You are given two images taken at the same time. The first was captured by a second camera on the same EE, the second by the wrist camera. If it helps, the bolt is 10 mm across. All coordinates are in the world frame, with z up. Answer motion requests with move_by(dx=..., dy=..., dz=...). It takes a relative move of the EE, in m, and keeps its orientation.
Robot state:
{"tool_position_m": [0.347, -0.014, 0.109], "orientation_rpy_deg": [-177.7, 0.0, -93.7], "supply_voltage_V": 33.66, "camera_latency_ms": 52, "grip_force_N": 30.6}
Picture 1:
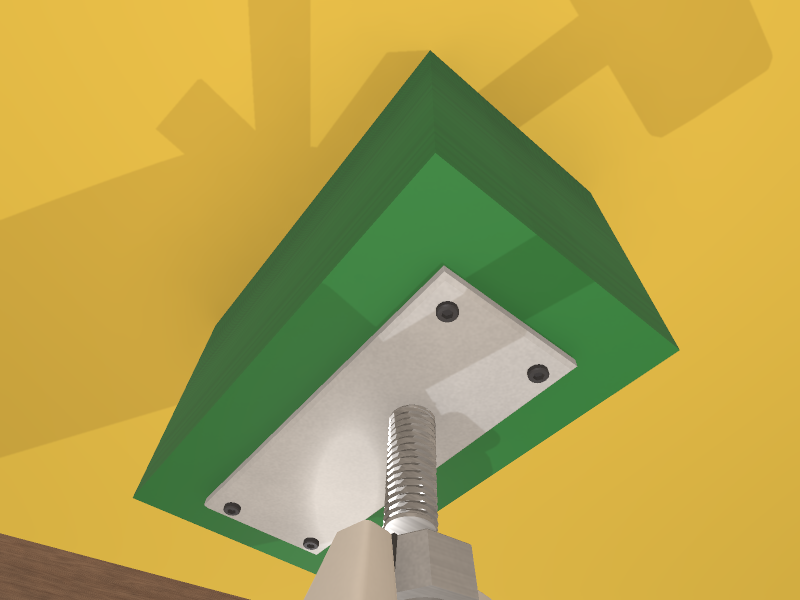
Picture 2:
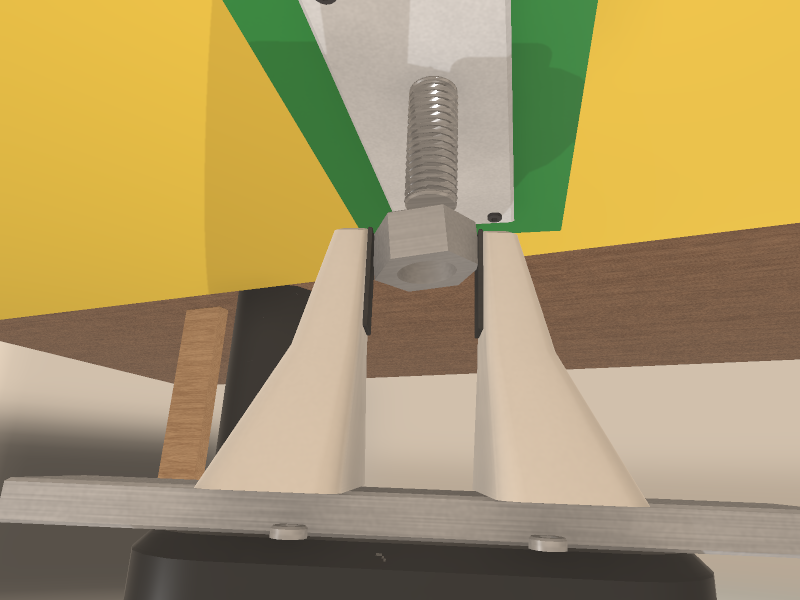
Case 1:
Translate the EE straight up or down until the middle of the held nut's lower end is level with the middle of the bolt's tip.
move_by(dx=0.000, dy=0.000, dz=-0.006)
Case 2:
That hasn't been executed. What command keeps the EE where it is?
move_by(dx=0.000, dy=0.000, dz=0.000)
